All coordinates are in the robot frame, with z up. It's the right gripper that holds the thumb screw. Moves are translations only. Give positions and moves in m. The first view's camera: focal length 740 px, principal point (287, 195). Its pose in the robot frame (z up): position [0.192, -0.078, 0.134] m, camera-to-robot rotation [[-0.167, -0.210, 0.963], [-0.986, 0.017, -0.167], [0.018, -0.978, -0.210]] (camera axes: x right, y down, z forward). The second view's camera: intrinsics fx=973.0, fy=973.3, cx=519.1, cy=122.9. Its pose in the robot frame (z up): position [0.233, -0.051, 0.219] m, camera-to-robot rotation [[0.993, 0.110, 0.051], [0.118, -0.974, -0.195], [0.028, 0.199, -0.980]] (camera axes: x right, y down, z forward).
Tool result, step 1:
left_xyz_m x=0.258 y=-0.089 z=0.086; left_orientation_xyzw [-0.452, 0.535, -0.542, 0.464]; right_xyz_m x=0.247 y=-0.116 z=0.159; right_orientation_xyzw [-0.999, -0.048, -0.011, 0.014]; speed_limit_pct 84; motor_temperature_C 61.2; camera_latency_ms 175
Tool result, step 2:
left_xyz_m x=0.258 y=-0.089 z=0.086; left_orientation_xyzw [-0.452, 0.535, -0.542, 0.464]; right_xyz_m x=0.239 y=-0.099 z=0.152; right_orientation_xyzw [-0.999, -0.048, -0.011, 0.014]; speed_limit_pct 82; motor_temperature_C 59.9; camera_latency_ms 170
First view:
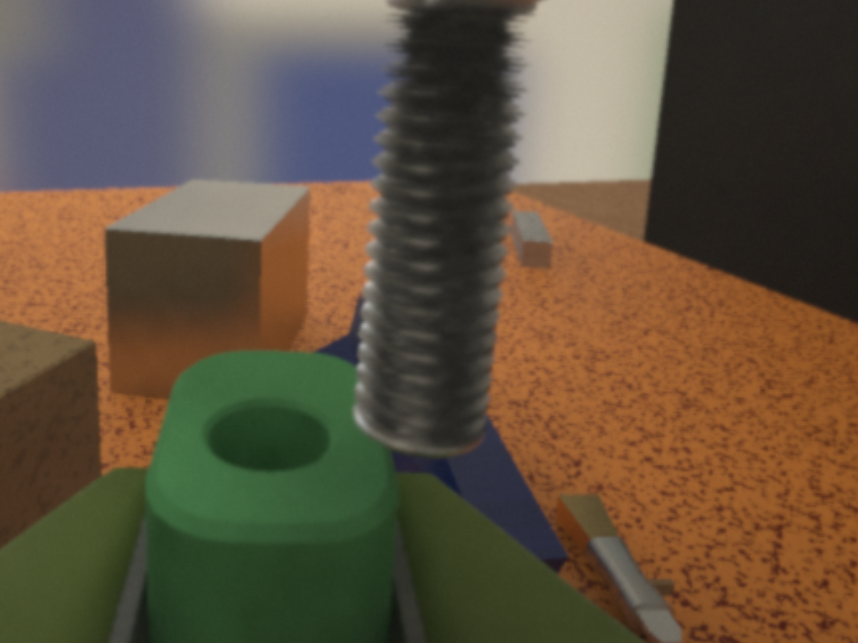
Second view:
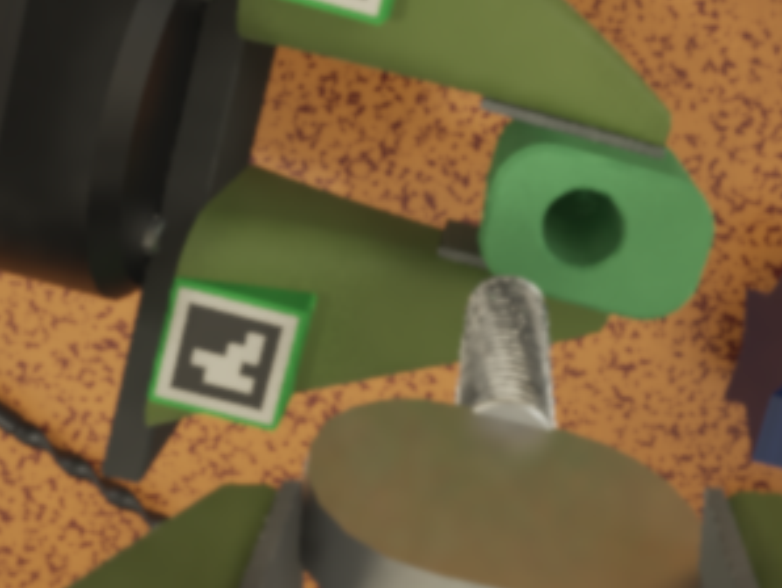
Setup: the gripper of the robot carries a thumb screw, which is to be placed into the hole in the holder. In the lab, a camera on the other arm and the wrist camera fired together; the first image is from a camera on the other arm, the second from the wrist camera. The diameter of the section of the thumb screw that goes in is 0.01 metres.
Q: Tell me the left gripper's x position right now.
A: 0.258

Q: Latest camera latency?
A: 170 ms

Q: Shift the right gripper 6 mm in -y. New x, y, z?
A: x=0.239 y=-0.105 z=0.152
